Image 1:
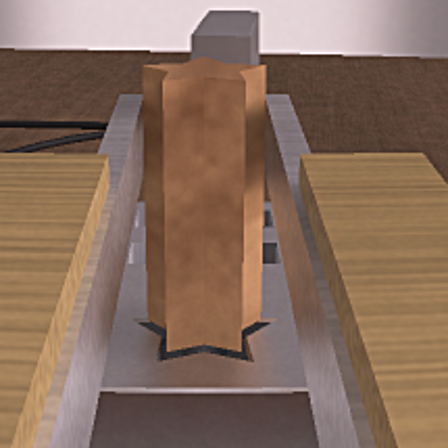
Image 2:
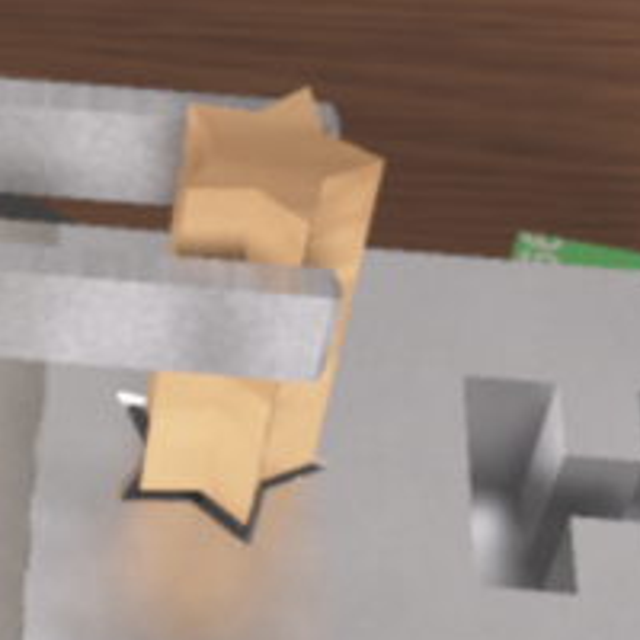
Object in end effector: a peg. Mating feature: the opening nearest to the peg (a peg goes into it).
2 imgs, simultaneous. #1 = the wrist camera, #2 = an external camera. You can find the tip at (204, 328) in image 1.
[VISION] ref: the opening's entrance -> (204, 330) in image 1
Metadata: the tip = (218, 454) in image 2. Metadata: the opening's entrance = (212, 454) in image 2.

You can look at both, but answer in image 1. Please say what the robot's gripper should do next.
It's lined up and straight, so push it straight in.
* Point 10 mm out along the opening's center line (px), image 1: (204, 274)
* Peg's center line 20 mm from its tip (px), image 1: (204, 213)
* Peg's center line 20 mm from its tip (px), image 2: (242, 323)
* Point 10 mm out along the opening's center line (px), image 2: (224, 391)
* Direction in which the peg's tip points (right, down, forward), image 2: [-0.01, 0.61, 0.79]
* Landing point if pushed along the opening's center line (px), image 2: (217, 455)
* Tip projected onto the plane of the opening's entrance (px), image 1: (204, 329)
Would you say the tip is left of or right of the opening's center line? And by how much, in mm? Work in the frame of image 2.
1 mm right
